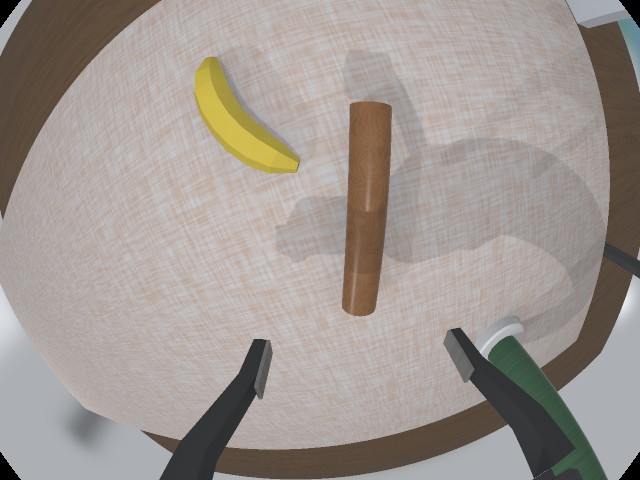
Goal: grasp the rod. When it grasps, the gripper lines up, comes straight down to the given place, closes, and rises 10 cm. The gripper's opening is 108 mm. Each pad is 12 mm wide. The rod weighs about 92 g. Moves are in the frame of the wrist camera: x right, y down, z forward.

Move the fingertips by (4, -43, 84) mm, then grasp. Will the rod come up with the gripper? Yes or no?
Yes

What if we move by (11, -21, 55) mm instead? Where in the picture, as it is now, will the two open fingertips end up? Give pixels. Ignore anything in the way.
(297, 293) and (427, 288)

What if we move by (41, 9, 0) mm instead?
(341, 360) and (490, 339)

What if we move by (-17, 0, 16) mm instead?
(251, 335) and (412, 331)

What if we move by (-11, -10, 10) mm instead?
(256, 324) and (424, 318)
